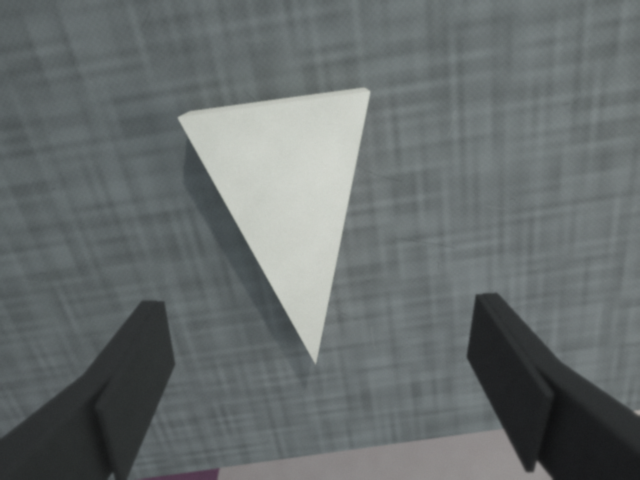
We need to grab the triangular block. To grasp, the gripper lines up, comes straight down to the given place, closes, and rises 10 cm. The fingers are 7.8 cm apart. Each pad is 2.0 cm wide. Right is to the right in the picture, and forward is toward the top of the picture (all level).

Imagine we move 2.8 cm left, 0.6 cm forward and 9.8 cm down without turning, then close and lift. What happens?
A finger hits the triangular block on the way in.

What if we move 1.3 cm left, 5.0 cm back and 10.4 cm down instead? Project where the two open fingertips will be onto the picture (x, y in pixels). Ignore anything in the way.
(216, 297) and (365, 293)

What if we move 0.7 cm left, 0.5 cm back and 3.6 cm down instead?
(182, 282) and (412, 277)

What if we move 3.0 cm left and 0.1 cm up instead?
(50, 337) and (356, 330)

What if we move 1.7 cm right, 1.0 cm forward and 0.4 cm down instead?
(235, 290) and (534, 283)

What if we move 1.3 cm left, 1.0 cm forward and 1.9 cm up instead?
(78, 348) and (447, 339)

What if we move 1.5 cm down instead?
(185, 302) and (452, 296)

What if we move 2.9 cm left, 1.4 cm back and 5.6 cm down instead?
(141, 279) and (343, 275)
